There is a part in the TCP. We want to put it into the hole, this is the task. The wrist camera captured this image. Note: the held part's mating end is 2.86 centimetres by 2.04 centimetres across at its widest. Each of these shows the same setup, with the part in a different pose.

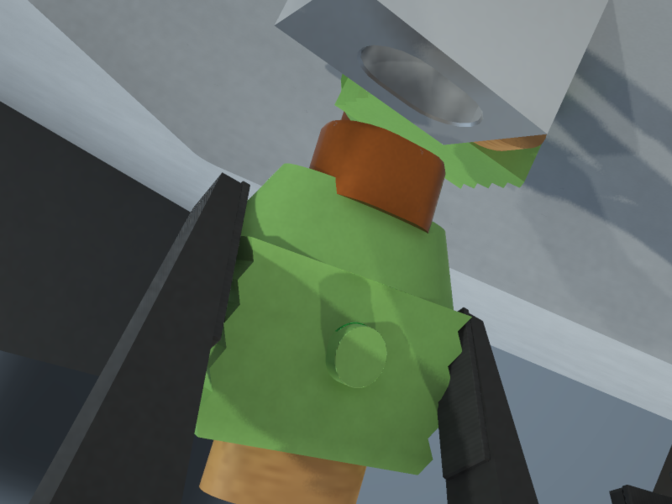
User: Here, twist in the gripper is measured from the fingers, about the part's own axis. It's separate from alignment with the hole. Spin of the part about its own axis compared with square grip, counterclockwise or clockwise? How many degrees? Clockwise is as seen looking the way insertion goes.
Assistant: Clockwise, 5 deg
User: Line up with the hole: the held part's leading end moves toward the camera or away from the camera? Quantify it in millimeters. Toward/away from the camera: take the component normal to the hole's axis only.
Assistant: Toward, 2.1 mm
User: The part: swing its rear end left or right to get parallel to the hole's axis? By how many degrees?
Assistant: Left, 9 deg
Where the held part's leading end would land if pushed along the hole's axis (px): (413, 89)

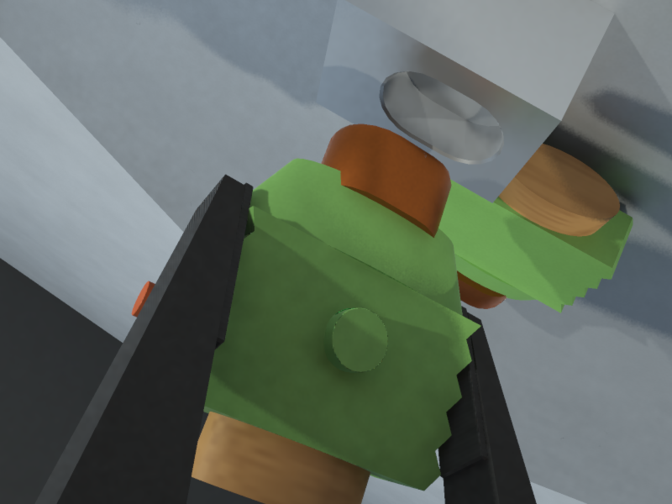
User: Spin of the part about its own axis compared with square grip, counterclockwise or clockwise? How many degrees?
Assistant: Counterclockwise, 4 deg
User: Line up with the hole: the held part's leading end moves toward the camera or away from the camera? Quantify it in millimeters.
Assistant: Toward, 4.2 mm
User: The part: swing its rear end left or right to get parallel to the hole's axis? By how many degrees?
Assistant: Left, 11 deg
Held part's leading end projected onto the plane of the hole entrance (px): (417, 120)

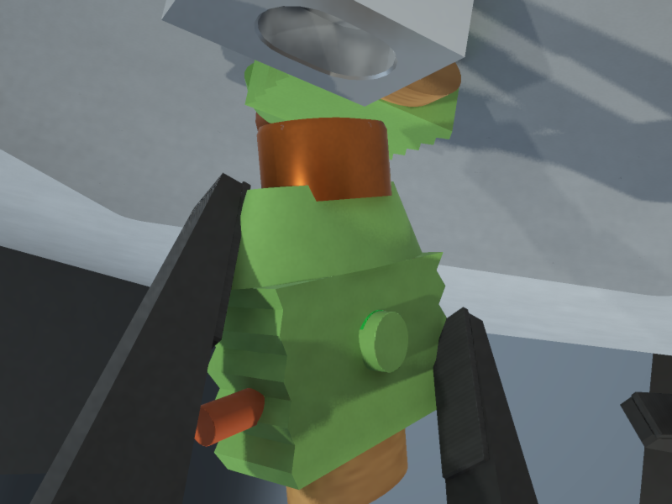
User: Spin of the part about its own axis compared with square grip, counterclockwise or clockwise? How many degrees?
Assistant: Clockwise, 24 deg
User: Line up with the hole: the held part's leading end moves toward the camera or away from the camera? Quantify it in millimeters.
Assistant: Toward, 1.3 mm
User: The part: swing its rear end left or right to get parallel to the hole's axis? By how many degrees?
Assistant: Left, 16 deg
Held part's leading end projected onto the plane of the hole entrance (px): (337, 52)

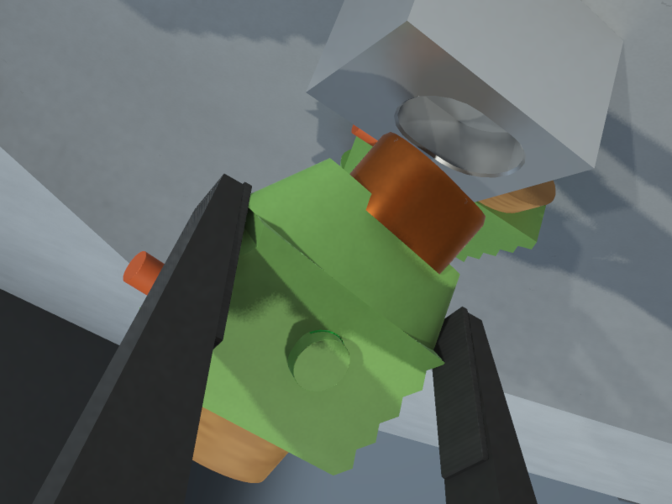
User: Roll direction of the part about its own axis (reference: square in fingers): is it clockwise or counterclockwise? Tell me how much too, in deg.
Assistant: Clockwise, 6 deg
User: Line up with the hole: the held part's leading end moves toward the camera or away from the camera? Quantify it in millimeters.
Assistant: Away, 1.3 mm
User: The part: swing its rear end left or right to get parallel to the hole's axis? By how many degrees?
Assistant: Right, 23 deg
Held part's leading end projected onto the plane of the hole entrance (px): (451, 133)

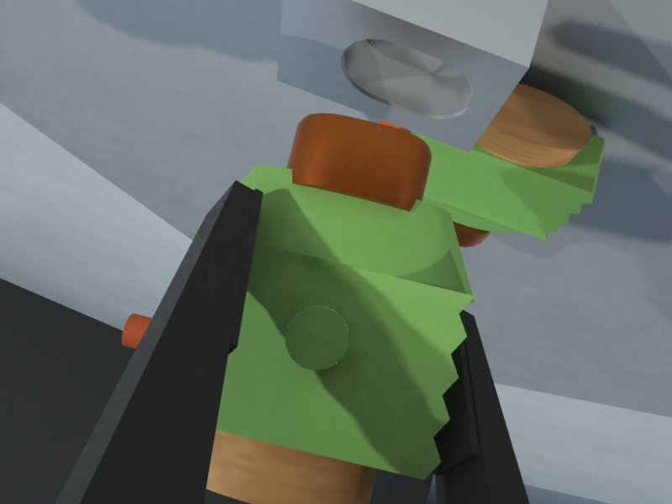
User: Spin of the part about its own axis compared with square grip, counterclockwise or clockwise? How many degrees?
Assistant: Counterclockwise, 27 deg
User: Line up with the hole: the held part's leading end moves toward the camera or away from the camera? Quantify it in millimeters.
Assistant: Away, 0.5 mm
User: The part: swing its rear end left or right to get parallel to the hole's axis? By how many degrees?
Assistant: Left, 6 deg
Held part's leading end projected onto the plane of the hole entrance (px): (389, 73)

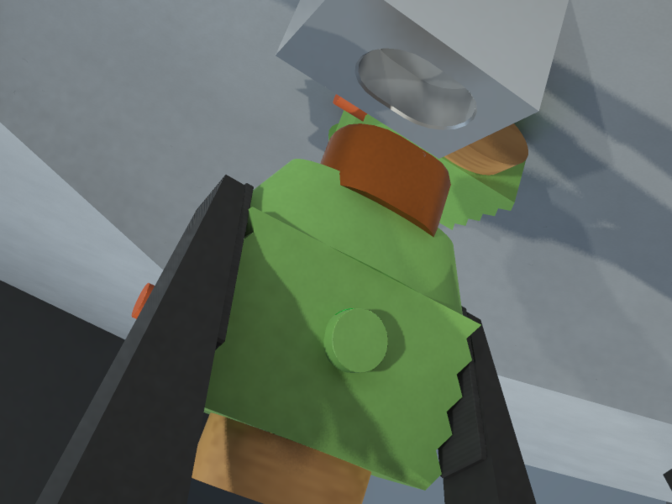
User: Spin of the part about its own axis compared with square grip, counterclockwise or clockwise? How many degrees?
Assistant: Counterclockwise, 4 deg
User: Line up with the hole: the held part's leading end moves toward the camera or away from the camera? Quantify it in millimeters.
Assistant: Toward, 0.1 mm
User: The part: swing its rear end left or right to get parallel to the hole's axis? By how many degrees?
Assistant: 0 deg
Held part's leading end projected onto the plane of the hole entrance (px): (415, 92)
